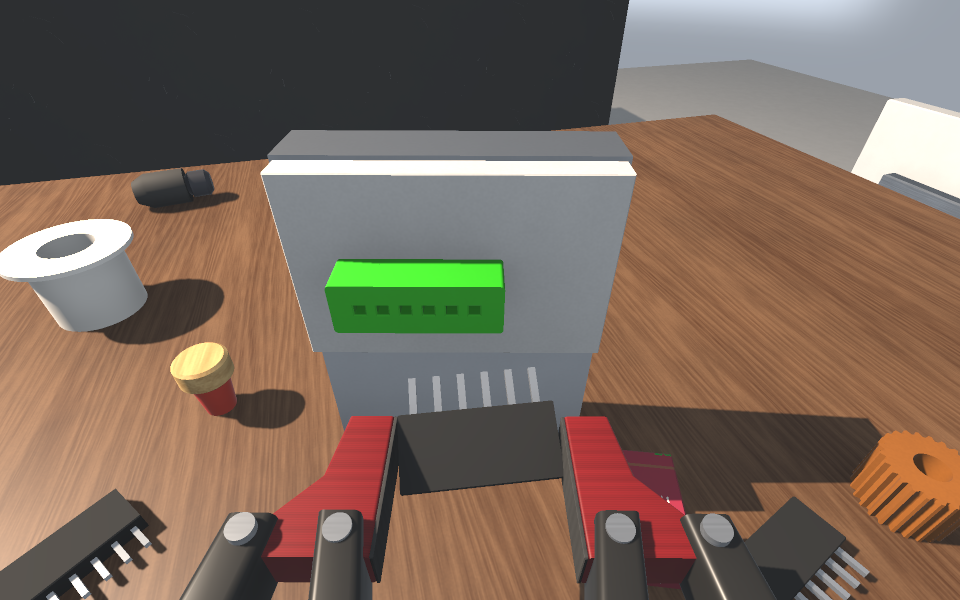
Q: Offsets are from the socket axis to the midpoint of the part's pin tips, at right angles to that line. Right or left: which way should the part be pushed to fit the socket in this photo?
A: It should be pushed to the left.

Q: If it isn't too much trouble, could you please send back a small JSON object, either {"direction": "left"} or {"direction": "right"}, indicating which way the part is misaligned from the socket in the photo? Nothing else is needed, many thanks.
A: {"direction": "right"}

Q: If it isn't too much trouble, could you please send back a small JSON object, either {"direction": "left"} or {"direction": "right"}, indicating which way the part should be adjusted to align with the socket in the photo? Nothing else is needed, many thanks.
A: {"direction": "left"}

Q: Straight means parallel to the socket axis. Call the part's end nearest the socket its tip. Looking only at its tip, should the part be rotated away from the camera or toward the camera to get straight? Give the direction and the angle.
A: Away from the camera, 30°

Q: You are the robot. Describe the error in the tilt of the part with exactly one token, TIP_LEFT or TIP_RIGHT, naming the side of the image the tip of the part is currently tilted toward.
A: TIP_LEFT

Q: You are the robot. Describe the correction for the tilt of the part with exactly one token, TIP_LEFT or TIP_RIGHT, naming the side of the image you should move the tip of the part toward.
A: TIP_RIGHT

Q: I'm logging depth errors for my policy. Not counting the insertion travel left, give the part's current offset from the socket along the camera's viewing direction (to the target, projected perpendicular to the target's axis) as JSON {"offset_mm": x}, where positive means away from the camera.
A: {"offset_mm": 6.8}

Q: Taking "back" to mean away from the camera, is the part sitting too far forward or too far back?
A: too far back

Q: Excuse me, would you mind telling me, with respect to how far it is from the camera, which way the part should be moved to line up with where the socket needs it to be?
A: Nearer the camera
